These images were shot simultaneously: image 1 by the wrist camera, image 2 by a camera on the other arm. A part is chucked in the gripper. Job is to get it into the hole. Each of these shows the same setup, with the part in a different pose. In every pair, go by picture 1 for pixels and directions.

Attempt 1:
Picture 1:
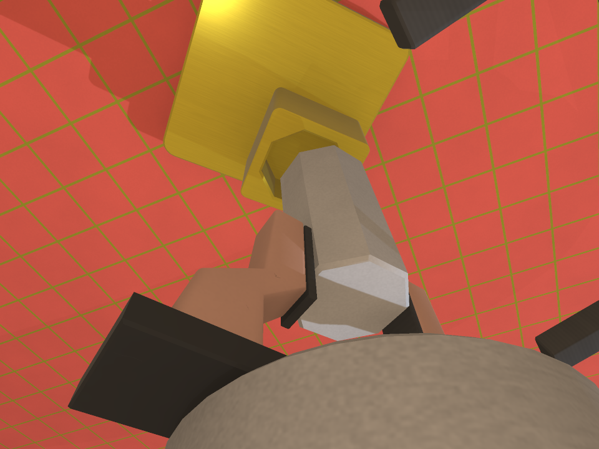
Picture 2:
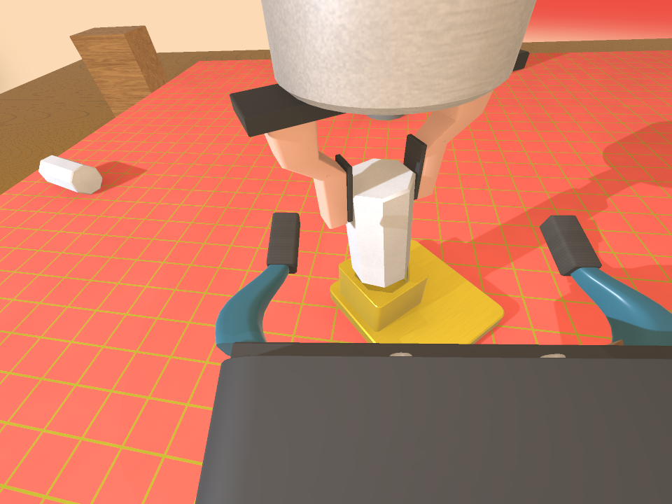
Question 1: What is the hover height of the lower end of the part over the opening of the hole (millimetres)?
12.8

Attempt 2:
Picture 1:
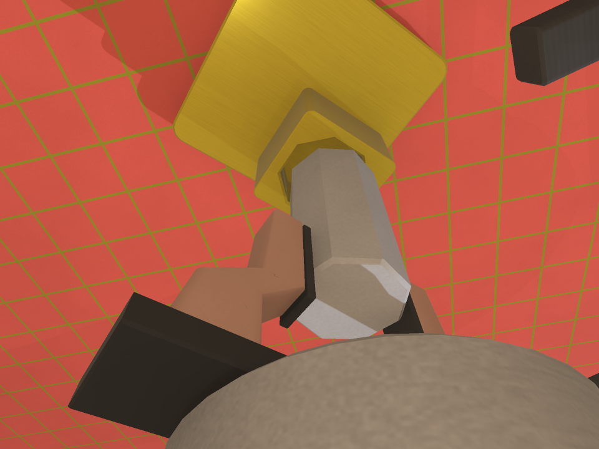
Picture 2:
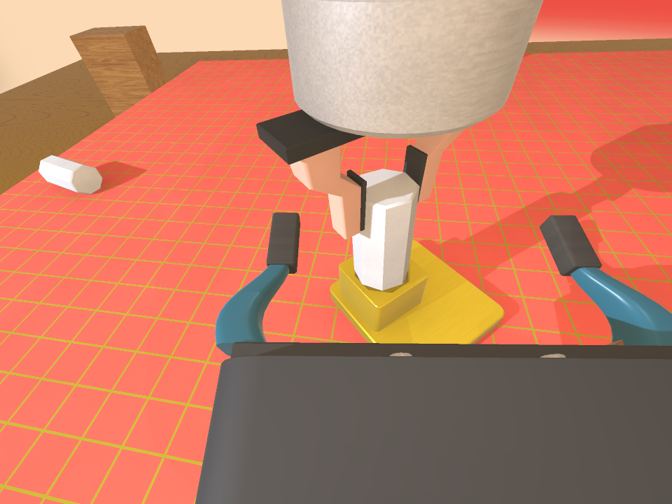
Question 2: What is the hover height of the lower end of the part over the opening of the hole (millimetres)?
2.6

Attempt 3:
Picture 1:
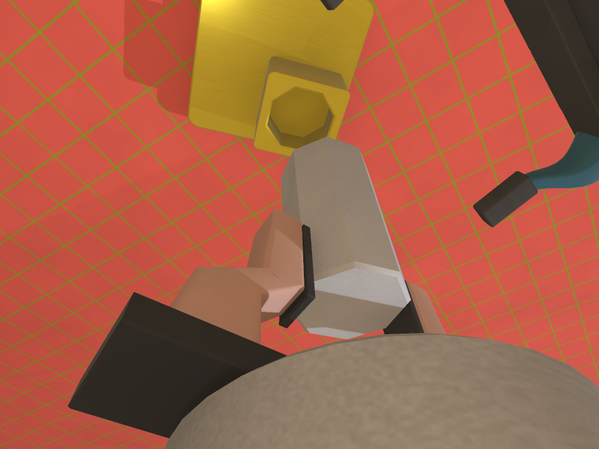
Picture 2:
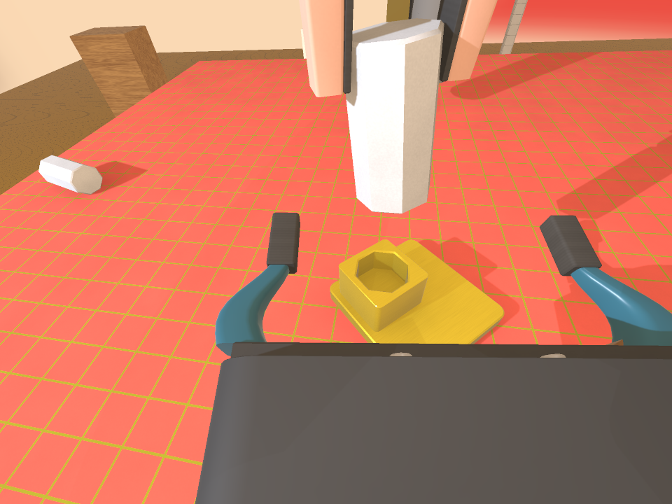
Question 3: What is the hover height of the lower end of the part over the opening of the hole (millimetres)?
69.1
